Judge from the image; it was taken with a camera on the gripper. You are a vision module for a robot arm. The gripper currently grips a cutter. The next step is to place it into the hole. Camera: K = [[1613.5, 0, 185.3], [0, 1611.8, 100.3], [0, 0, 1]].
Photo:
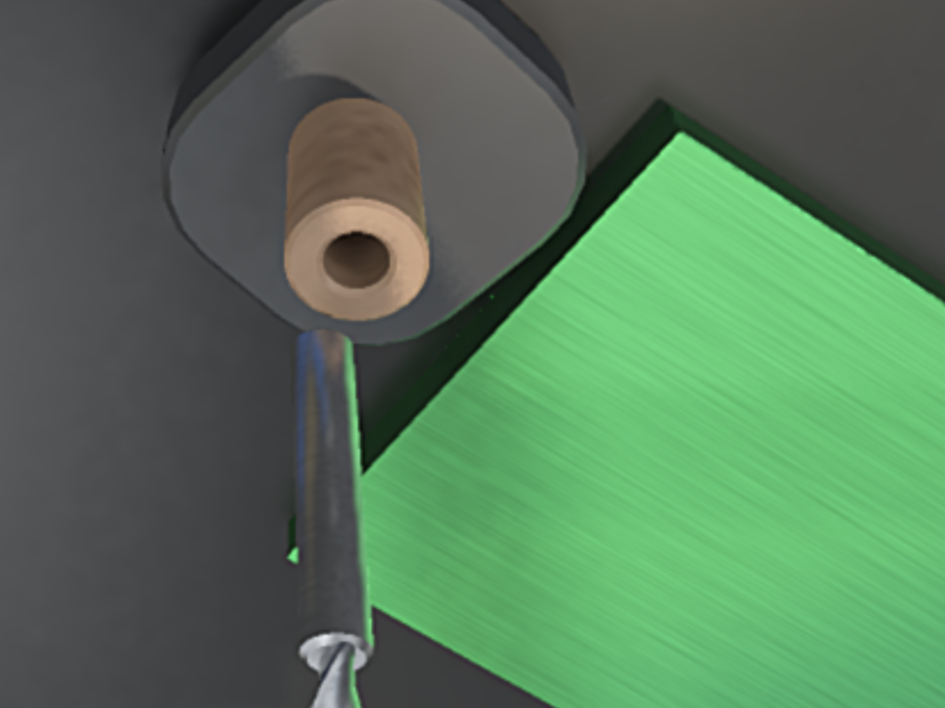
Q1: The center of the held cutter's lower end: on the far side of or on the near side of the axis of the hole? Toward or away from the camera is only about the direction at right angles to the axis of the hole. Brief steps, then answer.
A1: Leading end at (321, 344), hole at (356, 263)
Gap along the axis ≈ 0.7 mm
Pushed straight in, it lands at (321, 338)
Its miss has a component of 74.8 px to the far side
Scale that way ≈ 11.47 px/mm
Offset = 74.8 / 11.47 = 6.5 mm
Final answer: Far side
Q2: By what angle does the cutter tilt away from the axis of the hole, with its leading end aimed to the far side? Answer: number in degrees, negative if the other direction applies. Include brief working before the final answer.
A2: If it were straight, the cutter would be seen about 35° from end-on
It's seen about 52° from end-on
Its rear end leans 52 - 35 = 17° to the far side, so its leading end points to the near side
Final answer: -17
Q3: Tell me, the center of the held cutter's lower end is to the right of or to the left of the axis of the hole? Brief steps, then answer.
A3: Leading end at (321, 344), hole at (356, 263)
Gap along the axis ≈ 0.7 mm
Pushed straight in, it lands at (321, 338)
Its miss has a component of 36.6 px left
Scale that way ≈ 13.76 px/mm
Offset = 36.6 / 13.76 = 2.7 mm
Final answer: Left
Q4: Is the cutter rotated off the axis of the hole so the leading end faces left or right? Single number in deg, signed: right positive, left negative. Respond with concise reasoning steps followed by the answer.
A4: Leading end at (321, 344)
20 mm back along its center line: (333, 589)
If it were straight, that would be at (320, 530)
The difference has a component of 11.3 px right
At about 15.79 px/mm, that's 11.3 / 15.79 = 0.7 mm
Its rear end leans asin(0.7 / 20) = 2° that way, so its leading end points left
Final answer: -2
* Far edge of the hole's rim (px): (356, 292)
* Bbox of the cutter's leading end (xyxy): [296, 328, 345, 359]
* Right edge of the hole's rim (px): (390, 263)
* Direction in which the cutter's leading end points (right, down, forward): [0.02, -0.68, 0.73]
